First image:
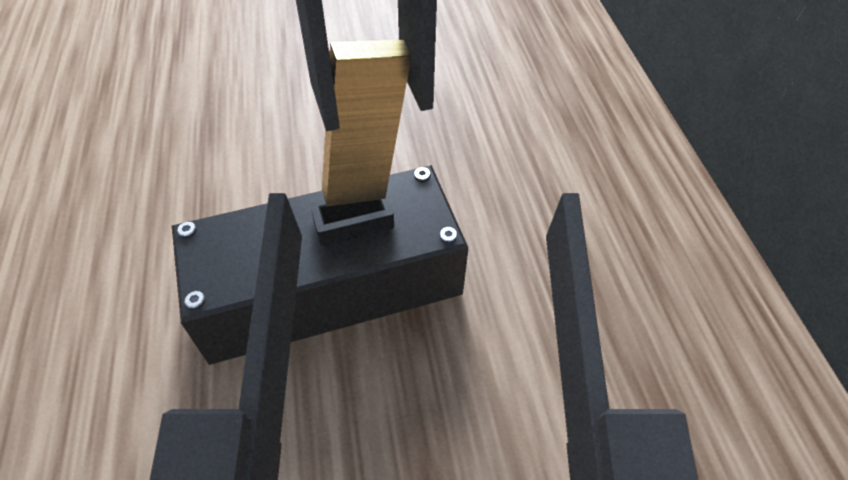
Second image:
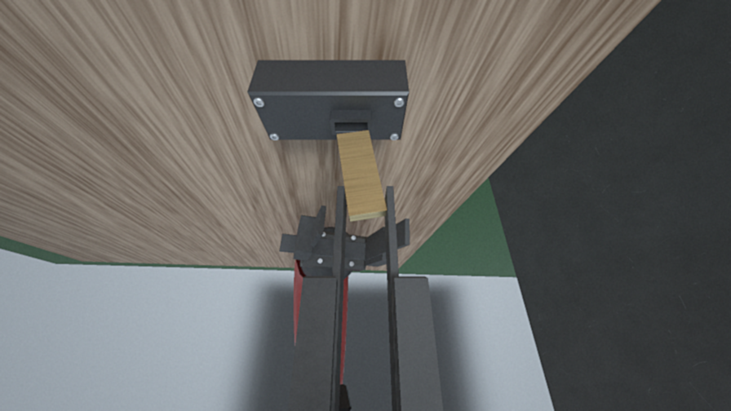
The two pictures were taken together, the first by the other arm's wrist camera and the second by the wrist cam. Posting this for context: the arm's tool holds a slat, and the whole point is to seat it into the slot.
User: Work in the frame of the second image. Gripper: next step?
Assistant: Tilt the slat's back end 10° left, pivoting on its leading end. Shift the slat 1.2 mm left. Then slide it straight in.
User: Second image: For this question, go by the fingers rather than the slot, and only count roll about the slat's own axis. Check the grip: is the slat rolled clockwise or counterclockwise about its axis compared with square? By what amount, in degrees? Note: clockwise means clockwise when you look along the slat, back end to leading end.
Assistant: 0°
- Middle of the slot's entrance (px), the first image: (351, 208)
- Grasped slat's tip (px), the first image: (353, 194)
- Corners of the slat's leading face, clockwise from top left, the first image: (321, 190), (379, 183), (385, 199), (326, 206)
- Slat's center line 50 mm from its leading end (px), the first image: (369, 68)
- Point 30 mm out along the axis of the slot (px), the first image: (342, 143)
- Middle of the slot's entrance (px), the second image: (351, 127)
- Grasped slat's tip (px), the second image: (352, 136)
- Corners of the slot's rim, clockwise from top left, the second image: (334, 122), (367, 122), (367, 131), (336, 131)
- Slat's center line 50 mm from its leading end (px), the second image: (366, 206)
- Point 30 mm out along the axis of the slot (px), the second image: (349, 165)
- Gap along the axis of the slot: 6.9 mm
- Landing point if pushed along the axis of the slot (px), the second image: (353, 127)
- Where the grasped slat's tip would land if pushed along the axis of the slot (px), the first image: (355, 208)
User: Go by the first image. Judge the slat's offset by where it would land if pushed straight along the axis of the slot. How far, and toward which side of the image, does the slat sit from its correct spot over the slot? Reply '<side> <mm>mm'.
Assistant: right 1.2mm
